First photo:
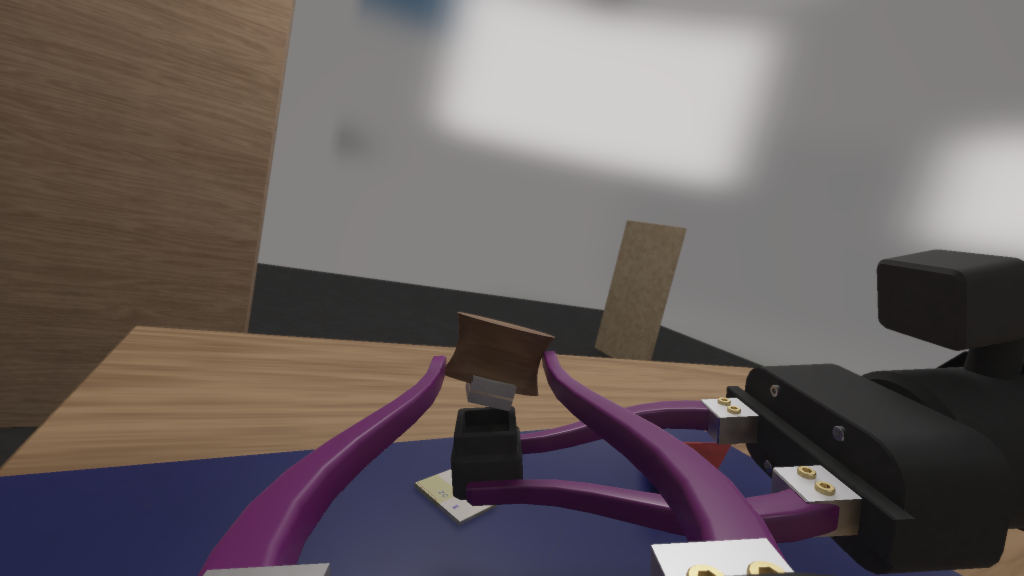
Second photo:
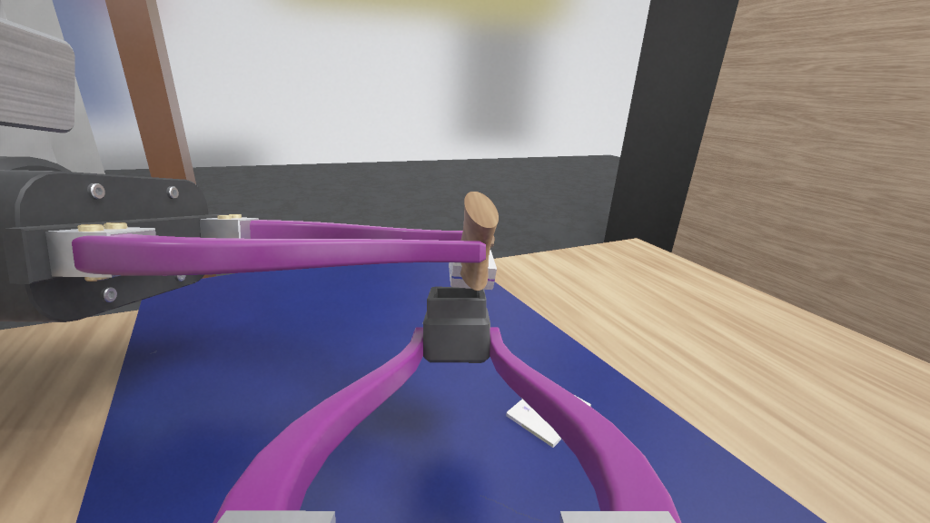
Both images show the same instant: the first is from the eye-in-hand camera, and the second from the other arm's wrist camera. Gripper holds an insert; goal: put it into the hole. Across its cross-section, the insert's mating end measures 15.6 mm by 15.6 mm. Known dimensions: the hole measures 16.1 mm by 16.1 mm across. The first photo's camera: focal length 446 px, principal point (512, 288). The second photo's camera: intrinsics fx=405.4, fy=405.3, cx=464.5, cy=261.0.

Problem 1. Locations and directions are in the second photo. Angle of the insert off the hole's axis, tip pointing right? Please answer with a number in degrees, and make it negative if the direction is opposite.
-7
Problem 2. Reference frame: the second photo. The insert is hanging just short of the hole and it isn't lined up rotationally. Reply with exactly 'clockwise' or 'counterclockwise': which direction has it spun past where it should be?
counterclockwise
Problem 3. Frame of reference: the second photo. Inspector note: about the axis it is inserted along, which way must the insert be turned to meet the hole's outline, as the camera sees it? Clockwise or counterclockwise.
clockwise
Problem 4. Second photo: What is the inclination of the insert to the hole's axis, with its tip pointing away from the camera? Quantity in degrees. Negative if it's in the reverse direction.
18
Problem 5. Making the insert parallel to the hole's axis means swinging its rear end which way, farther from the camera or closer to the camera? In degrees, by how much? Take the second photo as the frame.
18 degrees farther
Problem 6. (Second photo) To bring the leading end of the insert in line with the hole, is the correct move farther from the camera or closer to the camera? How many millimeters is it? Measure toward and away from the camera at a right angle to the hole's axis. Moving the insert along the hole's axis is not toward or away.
0.3 mm farther
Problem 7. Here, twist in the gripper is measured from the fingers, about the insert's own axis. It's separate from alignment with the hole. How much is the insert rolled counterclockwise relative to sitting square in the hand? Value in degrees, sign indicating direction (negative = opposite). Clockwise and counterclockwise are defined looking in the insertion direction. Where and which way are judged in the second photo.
7
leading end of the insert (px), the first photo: (486, 399)
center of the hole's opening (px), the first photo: (486, 420)
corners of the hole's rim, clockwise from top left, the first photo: (464, 410), (507, 408), (509, 430), (461, 432)
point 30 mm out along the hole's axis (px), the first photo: (482, 339)
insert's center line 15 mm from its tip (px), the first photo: (497, 360)
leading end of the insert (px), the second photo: (469, 278)
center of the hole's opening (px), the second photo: (457, 292)
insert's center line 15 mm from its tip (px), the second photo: (475, 242)
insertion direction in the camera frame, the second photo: [0.00, 0.99, 0.15]
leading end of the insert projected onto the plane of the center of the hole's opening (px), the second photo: (469, 292)
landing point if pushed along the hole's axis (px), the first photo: (487, 413)
